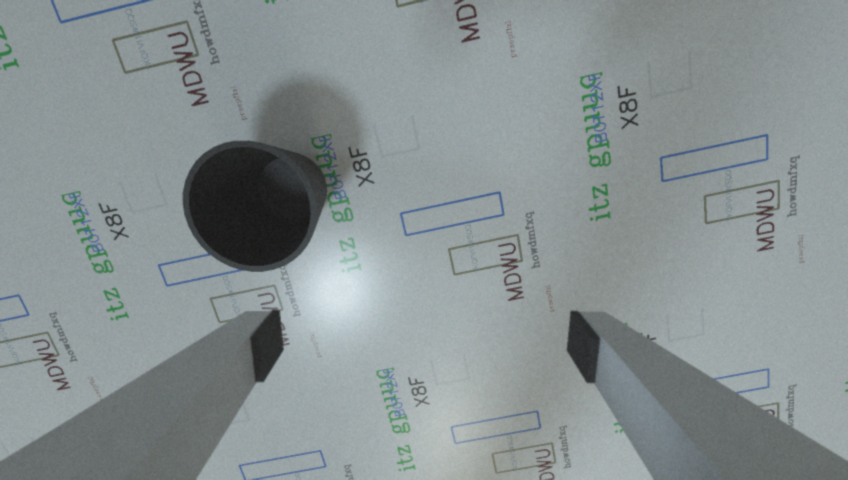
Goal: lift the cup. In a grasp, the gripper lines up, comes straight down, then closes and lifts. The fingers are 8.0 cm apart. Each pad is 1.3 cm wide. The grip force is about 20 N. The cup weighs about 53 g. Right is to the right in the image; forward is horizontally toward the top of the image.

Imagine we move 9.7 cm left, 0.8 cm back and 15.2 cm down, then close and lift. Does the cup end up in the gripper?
Yes.
